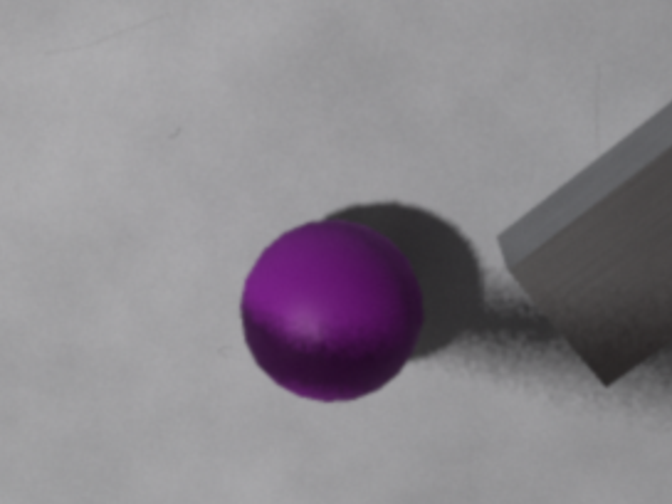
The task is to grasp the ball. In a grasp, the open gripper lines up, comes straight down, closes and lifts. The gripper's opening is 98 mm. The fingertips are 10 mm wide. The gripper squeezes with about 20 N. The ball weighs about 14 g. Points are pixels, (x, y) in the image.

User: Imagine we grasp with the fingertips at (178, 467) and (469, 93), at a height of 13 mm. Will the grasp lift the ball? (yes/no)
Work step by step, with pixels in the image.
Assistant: Way in: clear.
The fingers overlap it by 22 mm from their tips.
Width at the pads: 35 mm
Once gripped, the pads press on it head-on.
Weight: about 14 g
Center of mass: (332, 310), 4 mm horizontally from the middle of where it's gripped
The pads can hold that.
Answer: yes
